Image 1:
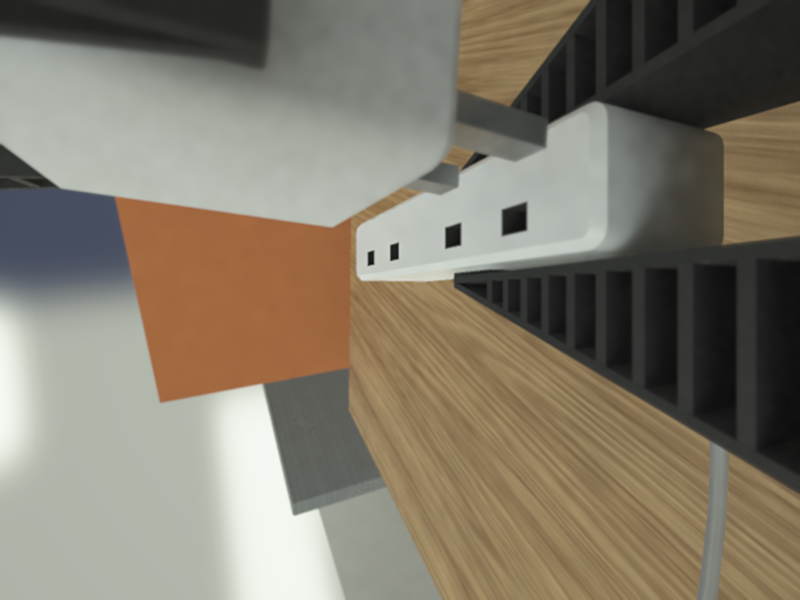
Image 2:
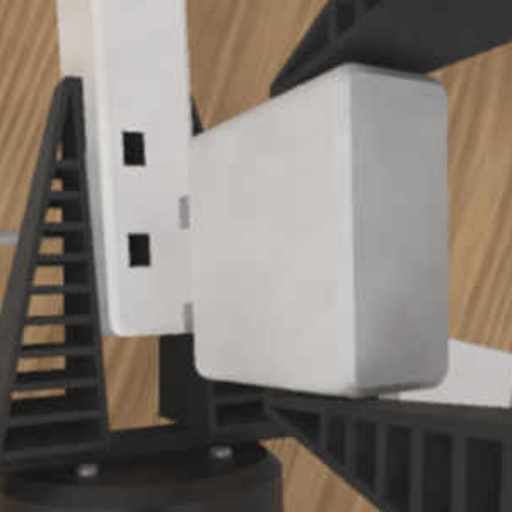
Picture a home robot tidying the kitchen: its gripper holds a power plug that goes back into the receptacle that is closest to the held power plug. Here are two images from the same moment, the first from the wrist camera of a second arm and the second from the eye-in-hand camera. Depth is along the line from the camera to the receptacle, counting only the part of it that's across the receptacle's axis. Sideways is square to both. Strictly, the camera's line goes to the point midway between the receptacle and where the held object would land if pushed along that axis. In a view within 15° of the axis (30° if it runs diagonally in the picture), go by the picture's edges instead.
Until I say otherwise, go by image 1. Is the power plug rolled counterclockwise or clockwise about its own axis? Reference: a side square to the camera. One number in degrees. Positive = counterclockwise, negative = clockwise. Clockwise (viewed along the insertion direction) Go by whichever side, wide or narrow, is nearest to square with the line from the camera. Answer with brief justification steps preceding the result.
Across its leading end, its midline runs from (486, 176) to (487, 152)
Square to the camera, that would run from (483, 177) to (490, 152)
So it's rolled about 24° counterclockwise
Answer: 24
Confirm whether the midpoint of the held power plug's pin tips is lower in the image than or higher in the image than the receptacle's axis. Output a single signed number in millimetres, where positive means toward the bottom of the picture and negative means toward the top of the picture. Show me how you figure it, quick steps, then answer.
Leading end at (486, 164), receptacle at (479, 228)
Gap along the axis ≈ 9.0 mm
Pushed straight in, it lands at (529, 171)
Its miss has a component of 62.3 px toward the top of the picture
Scale that way ≈ 5.39 px/mm
Offset = 62.3 / 5.39 = 11.6 mm
Answer: -11.6
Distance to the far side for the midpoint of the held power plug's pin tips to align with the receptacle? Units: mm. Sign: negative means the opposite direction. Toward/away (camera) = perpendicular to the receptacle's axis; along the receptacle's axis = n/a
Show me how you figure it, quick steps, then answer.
Image 1: leading end at (486, 164), receptacle at (479, 228)
Image 2: leading end at (188, 265), receptacle at (136, 199)
Let g be the gap along the axis, d the offset away from image 1's camera, and s the offset downward in image 1
s ≈ -11.6 mm
In image 1 it looks 0.0 mm out along the axis: 0.83 g + 0.55 d + 0.04 s = 0.0
In image 2 it looks 17.2 mm across the axis (down is positive): -0.74 d - 0.67 s = 17.2
Solving: g = 9.0 mm, d = -12.7 mm
Answer: 12.7
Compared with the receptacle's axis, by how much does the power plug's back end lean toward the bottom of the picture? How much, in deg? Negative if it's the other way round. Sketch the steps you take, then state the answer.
Leading end at (486, 164)
50 mm back along its center line: (133, 77)
If it were straight, that would be at (133, 110)
The difference has a component of 33.2 px toward the top of the picture
At about 9.26 px/mm, that's 33.2 / 9.26 = 3.6 mm
Its back end leans asin(3.6 / 50) = 4° that way, so its leading end points toward the bottom of the picture
Answer: -4
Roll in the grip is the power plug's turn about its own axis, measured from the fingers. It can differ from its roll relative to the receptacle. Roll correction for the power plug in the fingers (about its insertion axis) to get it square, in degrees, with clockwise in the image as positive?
5°
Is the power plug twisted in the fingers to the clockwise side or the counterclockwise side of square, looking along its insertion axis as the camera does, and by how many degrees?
the counterclockwise side, 5 degrees
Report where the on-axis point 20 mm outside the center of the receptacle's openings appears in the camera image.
(390, 221)
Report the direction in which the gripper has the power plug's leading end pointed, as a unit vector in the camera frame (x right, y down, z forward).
[0.91, 0.07, 0.42]
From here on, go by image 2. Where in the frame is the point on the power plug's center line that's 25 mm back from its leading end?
(252, 256)
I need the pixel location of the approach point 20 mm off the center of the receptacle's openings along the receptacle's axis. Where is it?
(171, 181)
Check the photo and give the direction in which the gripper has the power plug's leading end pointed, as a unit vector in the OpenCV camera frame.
[-0.47, -0.06, 0.88]
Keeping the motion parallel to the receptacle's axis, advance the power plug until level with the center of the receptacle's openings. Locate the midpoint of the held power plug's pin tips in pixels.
(172, 269)
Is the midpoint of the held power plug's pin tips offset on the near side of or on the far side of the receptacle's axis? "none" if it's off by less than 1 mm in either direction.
far side
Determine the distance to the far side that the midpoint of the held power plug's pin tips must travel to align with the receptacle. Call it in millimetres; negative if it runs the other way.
-2.5
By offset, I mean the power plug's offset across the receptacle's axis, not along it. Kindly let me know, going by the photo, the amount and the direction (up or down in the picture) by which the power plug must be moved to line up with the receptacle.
Up, 17.0 mm
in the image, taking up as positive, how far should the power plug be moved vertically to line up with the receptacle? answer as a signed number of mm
+17.0 mm
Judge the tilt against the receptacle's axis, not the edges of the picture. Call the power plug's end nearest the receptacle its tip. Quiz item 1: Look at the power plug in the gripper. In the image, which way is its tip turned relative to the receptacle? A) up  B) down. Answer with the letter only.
A
